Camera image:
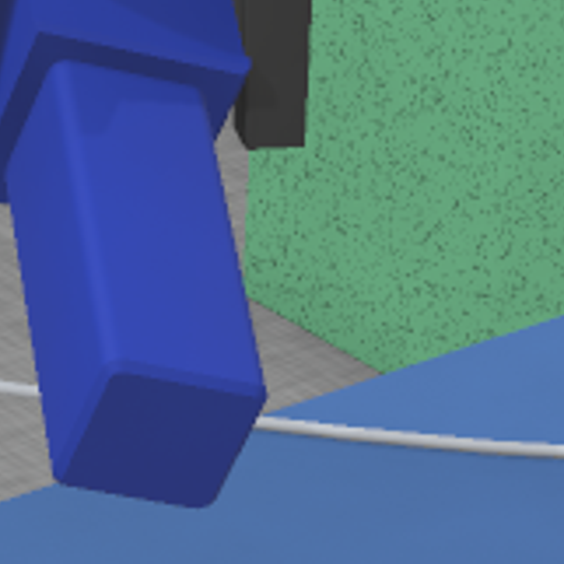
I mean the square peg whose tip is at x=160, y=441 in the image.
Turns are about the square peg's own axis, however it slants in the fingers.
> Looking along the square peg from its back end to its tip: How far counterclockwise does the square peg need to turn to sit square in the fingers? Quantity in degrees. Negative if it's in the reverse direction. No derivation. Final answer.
-19
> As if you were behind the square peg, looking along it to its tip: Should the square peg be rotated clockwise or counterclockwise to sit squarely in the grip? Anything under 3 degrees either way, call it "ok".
Clockwise
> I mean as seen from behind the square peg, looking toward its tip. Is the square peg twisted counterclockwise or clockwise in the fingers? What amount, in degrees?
19 degrees counterclockwise
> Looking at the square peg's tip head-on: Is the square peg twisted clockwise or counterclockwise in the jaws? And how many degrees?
19 degrees clockwise
